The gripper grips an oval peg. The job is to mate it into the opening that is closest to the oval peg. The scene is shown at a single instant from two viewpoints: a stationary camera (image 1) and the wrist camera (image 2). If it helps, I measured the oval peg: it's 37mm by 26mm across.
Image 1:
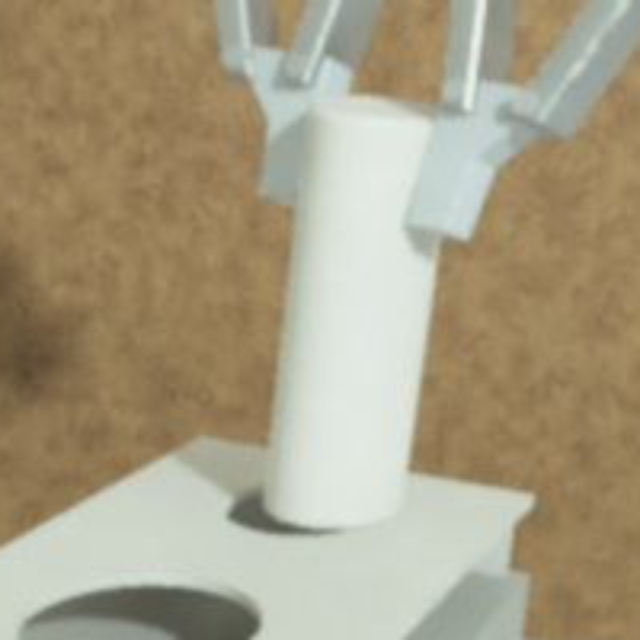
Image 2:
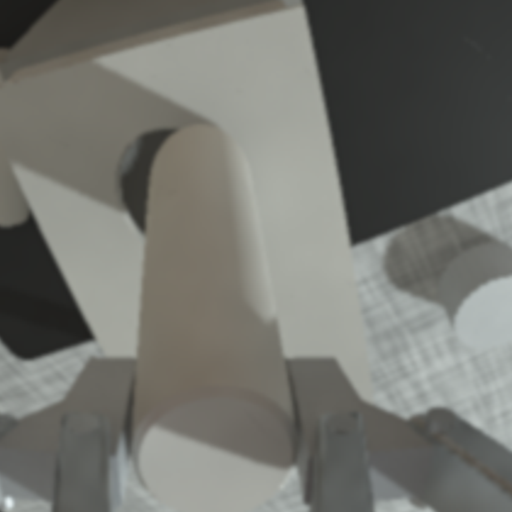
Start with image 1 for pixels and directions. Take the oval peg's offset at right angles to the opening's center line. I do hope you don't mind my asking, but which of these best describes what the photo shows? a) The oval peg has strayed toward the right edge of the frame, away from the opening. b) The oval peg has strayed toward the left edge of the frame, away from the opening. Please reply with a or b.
a
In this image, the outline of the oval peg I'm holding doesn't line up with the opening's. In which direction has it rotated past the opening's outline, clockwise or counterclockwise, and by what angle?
Clockwise, 15°.
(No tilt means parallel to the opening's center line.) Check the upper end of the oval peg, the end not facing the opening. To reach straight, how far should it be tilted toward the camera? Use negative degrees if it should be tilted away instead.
-2°
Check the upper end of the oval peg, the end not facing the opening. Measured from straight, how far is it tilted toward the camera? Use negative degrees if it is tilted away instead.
2°
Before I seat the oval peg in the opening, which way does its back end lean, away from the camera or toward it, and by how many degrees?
Toward the camera, by 2 degrees.
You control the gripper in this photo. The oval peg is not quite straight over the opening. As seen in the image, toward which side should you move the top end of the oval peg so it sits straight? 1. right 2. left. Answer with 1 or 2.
2
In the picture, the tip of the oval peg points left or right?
left
